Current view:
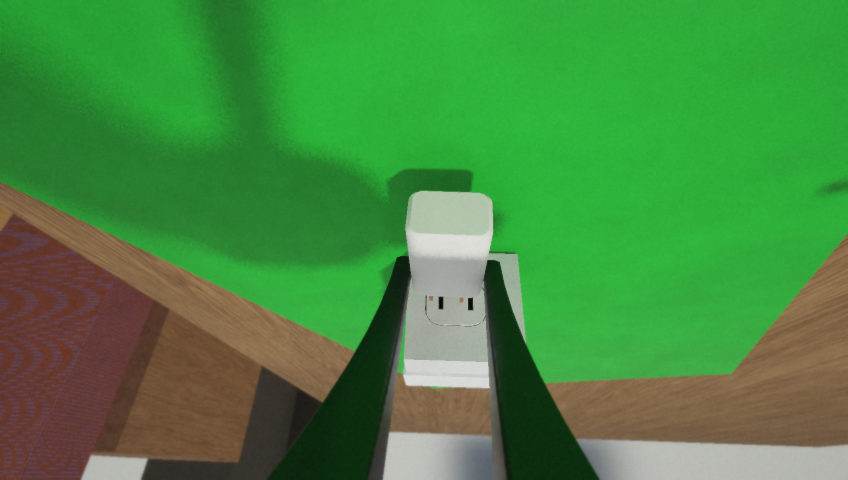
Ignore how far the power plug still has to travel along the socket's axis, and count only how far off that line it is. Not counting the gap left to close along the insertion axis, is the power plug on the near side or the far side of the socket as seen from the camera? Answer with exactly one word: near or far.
far
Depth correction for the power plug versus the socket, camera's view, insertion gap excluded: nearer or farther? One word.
nearer
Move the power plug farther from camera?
No
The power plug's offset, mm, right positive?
-4 mm
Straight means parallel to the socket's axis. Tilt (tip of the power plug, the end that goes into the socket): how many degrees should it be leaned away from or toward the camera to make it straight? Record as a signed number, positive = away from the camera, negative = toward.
1.7°
